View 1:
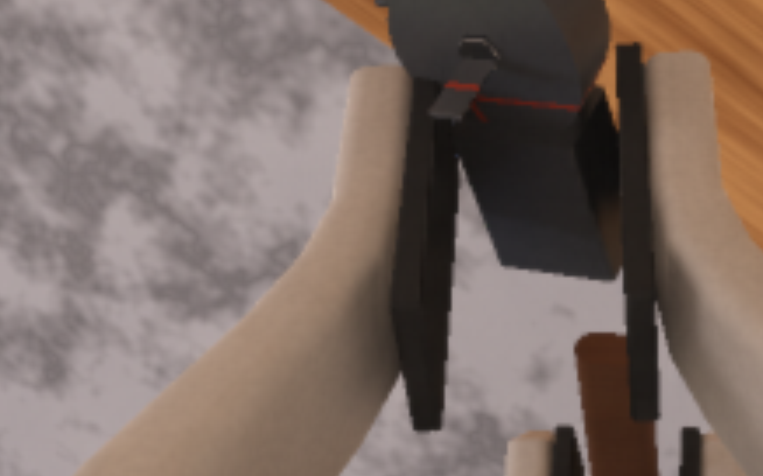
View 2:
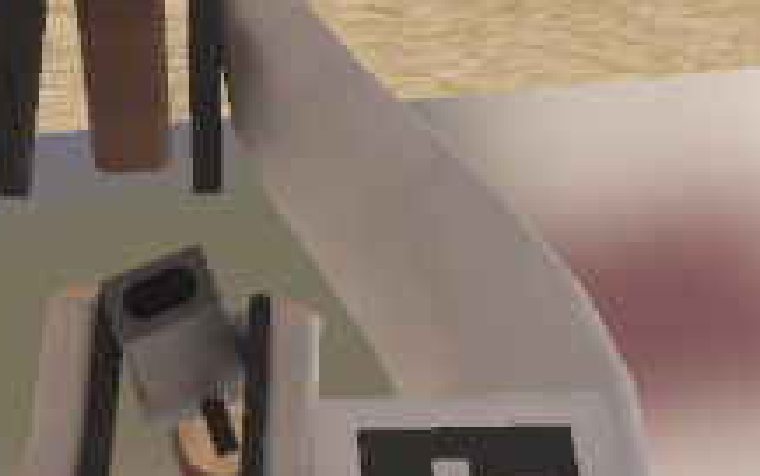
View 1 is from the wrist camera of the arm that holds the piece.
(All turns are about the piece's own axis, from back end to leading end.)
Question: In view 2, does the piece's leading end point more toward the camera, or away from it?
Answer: toward

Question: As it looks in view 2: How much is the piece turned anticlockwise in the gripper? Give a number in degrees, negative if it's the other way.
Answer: 23

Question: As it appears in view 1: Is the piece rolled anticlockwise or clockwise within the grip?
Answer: clockwise
